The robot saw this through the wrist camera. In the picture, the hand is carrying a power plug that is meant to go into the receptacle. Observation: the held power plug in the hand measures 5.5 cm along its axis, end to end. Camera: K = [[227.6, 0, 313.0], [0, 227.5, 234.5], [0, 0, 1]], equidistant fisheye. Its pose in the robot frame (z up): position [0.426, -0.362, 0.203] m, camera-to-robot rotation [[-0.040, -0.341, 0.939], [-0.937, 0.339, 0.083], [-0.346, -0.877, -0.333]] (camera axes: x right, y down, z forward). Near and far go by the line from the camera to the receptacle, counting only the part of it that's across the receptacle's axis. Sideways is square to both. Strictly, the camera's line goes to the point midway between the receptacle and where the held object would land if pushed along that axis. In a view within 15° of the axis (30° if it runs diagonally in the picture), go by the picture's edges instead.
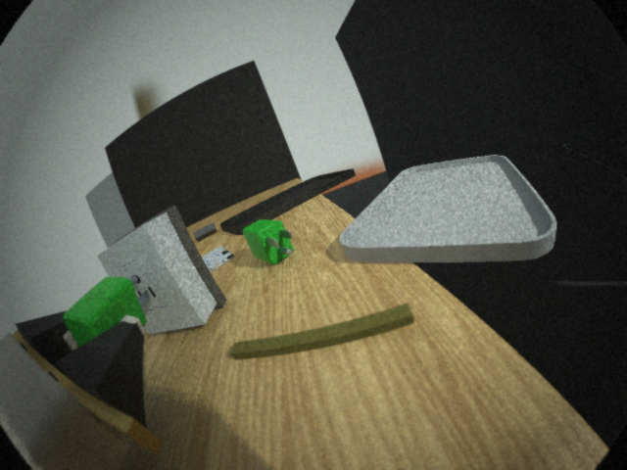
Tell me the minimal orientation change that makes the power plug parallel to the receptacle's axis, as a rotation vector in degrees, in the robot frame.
[0, 0, -9]
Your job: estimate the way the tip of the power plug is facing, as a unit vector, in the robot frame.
[0.99, 0.11, 0.00]
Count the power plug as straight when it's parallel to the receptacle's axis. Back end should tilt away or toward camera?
away
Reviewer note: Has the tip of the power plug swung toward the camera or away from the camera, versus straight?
The tip has swung 8° away from the camera.
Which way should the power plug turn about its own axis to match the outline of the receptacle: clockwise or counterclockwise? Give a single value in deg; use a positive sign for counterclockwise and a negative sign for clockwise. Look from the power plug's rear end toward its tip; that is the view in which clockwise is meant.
20
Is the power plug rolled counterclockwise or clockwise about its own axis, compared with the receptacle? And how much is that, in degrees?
Clockwise, 20°
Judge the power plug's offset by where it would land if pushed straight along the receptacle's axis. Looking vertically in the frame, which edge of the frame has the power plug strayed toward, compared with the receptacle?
The top edge
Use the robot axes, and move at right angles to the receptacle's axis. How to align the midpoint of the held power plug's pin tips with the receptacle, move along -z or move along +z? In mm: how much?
-z, 2.0 mm
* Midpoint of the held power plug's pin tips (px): (137, 286)
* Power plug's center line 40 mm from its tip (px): (103, 325)
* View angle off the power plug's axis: 46°
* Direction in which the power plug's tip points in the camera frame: [-0.14, -0.30, 0.94]
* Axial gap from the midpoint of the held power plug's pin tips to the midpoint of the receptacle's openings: 2.9 mm
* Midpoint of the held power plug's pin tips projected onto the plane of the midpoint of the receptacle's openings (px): (140, 284)
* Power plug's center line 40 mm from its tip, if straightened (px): (98, 327)
